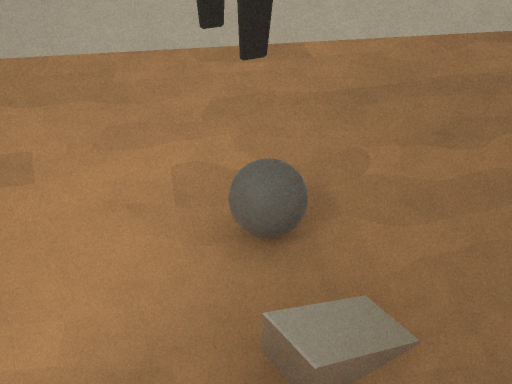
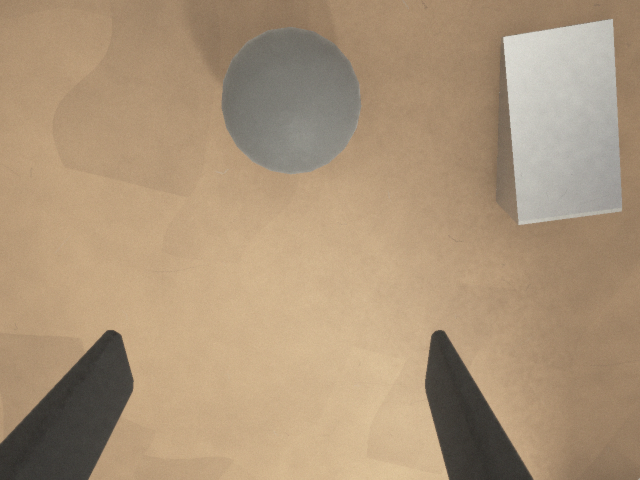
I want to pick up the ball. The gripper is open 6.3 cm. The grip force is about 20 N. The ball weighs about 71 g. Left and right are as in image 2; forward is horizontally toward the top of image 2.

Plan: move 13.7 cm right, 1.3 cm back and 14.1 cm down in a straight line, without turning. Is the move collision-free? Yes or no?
No
